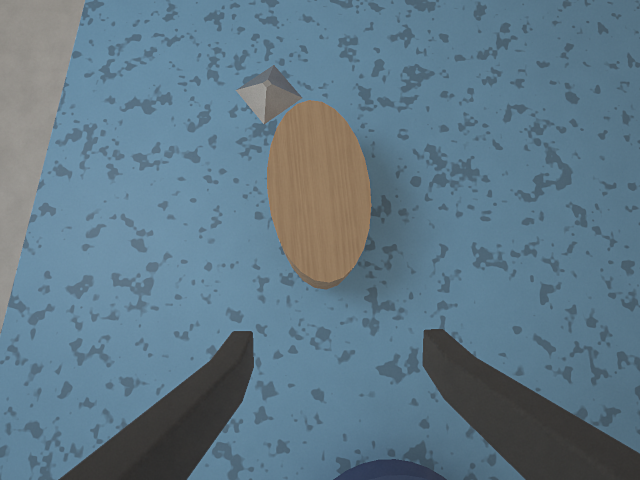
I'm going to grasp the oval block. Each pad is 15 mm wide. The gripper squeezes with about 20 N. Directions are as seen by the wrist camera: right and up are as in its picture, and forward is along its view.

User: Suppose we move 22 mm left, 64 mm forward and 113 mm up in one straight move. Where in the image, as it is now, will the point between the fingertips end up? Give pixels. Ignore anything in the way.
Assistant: (292, 112)

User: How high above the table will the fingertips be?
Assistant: 59 mm

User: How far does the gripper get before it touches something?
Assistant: All the way
